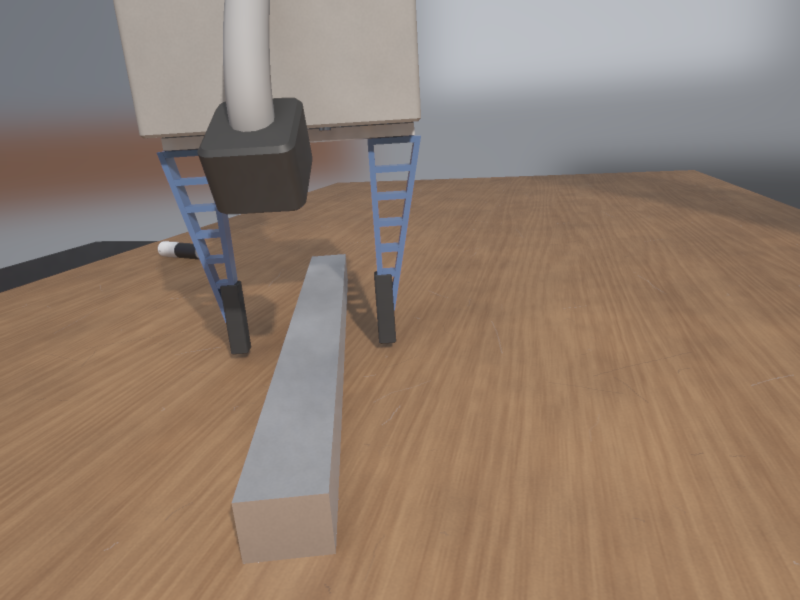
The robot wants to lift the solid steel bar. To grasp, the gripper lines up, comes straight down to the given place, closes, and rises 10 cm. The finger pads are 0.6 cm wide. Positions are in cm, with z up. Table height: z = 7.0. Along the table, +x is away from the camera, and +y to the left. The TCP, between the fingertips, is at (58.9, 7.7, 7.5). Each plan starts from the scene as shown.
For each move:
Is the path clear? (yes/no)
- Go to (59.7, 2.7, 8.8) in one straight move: no
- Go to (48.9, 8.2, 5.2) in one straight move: no
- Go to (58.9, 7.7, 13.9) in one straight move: yes
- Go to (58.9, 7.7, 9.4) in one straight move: yes
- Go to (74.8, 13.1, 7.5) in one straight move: no
